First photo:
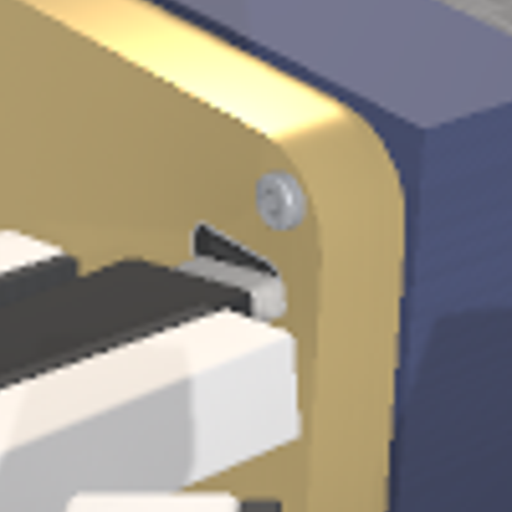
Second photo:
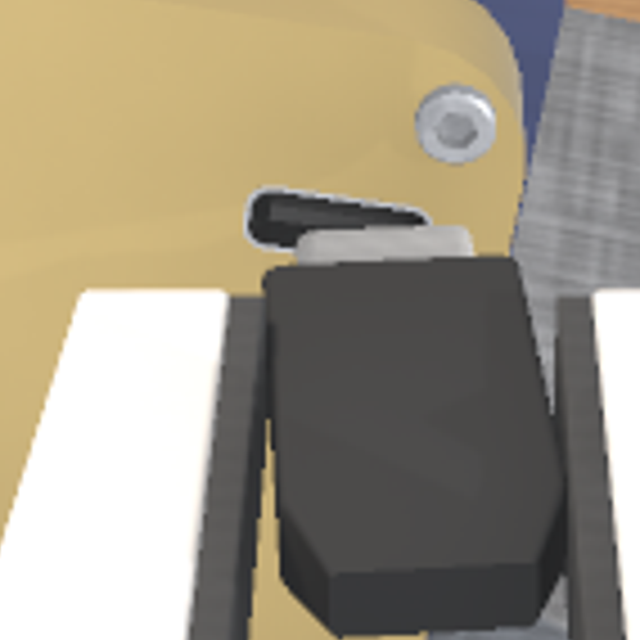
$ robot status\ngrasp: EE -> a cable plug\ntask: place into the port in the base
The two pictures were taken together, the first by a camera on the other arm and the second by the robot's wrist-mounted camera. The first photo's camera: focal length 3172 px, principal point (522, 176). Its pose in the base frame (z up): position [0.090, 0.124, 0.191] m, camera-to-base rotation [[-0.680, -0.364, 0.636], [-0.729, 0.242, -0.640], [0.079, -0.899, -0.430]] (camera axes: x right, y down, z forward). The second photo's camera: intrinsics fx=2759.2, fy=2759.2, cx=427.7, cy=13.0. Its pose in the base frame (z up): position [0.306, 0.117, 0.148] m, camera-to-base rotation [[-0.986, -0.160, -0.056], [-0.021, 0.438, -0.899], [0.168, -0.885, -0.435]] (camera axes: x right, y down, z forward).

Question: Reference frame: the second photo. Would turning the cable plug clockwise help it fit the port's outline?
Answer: Yes.
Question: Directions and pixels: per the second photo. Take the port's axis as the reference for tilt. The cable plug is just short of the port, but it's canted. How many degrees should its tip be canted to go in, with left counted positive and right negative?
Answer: -5°
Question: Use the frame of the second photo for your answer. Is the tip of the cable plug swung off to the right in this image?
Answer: No.
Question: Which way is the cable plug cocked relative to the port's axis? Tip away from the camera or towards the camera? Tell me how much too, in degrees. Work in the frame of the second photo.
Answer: 0°
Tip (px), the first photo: (241, 285)
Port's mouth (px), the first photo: (236, 265)
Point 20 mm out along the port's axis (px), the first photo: (68, 323)
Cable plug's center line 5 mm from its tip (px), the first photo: (203, 301)
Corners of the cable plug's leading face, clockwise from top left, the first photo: (195, 252), (285, 278), (288, 318), (198, 292)
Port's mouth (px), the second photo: (338, 228)
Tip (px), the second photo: (383, 251)
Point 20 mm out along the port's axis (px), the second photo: (329, 389)
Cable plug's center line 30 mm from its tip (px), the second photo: (422, 515)
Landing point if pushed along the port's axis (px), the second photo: (384, 235)
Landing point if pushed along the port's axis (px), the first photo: (258, 279)
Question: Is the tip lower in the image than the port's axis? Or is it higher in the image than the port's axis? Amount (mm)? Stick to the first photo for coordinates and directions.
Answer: Lower, 1.9 mm
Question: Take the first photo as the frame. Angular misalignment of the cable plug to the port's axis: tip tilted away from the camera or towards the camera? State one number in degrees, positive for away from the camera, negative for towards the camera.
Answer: 4
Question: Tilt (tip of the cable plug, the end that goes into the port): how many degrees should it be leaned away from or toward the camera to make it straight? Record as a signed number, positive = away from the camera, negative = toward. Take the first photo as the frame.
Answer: -4°
